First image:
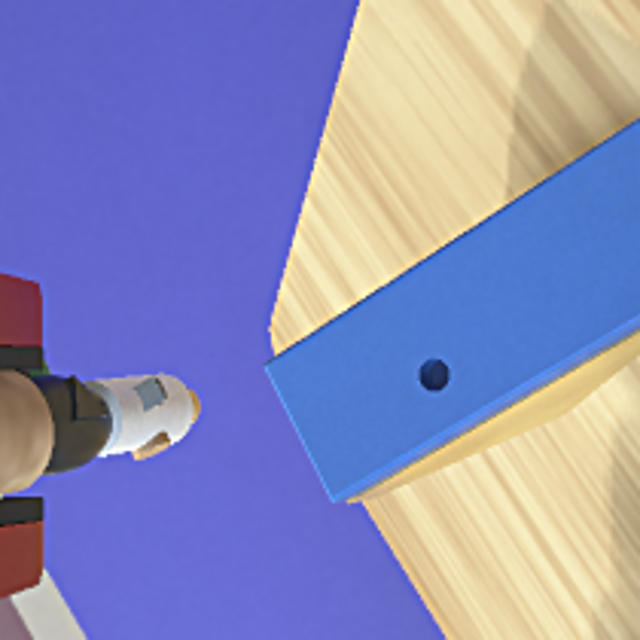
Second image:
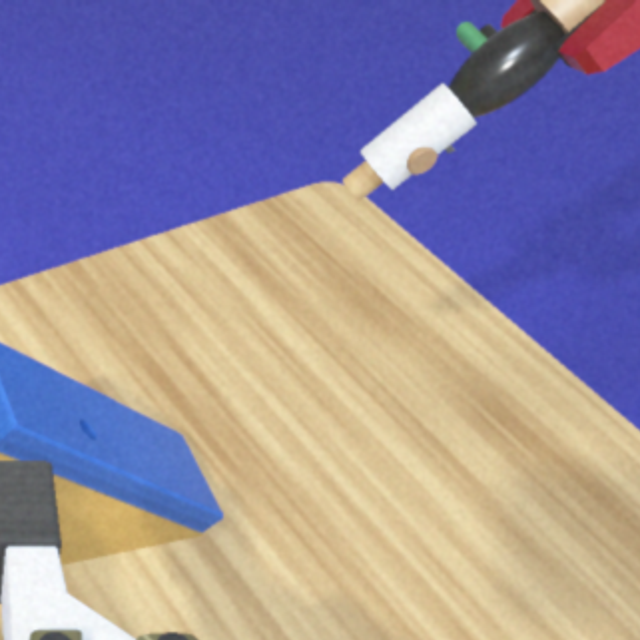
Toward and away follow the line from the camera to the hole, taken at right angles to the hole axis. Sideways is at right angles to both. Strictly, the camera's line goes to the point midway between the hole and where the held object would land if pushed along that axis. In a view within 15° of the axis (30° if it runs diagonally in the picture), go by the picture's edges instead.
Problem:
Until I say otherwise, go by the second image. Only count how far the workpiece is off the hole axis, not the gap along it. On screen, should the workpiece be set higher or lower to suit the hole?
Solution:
lower
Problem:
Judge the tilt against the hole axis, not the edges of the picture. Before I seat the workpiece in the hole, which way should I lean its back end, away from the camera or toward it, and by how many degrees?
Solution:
Away from the camera, by 2 degrees.
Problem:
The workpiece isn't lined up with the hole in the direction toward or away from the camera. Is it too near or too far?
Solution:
Too near
